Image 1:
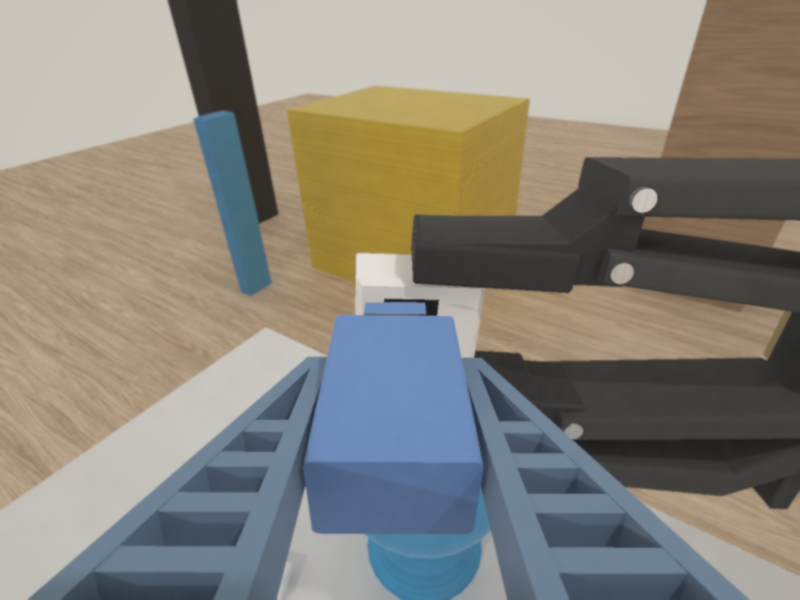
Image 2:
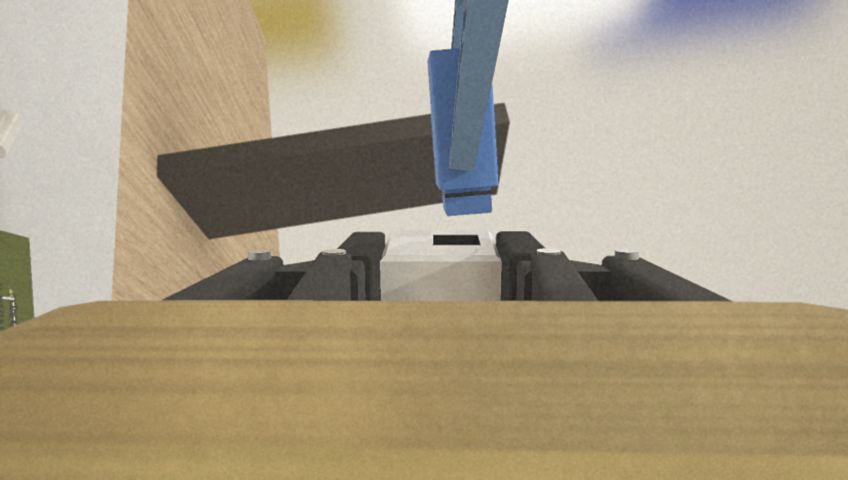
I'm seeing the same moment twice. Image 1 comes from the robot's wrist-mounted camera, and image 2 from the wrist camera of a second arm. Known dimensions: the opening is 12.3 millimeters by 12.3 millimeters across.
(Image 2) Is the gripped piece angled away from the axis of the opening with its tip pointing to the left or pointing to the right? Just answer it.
Right

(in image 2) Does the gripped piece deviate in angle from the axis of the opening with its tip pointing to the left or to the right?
Right

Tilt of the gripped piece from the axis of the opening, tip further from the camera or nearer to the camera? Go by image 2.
Nearer

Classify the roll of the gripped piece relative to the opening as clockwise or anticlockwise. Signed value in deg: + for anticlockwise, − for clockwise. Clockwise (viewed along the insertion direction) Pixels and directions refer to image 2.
3

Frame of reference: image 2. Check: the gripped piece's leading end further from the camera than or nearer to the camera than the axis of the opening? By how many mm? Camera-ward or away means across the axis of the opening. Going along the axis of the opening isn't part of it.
Further, 4.2 mm

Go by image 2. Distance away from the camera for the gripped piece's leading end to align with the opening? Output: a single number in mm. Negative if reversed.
-4.2
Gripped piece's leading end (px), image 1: (394, 326)
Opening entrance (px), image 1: (409, 323)
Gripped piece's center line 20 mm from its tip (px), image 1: (394, 390)
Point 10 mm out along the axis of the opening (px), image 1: (414, 347)
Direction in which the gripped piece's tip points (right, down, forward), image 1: [0.00, -0.51, 0.86]
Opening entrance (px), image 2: (456, 239)
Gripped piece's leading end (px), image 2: (467, 212)
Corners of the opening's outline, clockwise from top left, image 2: (433, 234), (478, 234), (481, 245), (432, 245)
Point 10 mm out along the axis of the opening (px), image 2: (456, 202)
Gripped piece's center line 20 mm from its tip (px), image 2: (462, 136)
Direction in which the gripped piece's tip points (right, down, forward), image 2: [0.08, 0.98, 0.17]
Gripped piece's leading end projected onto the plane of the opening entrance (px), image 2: (466, 236)
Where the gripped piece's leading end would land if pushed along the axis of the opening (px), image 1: (392, 311)
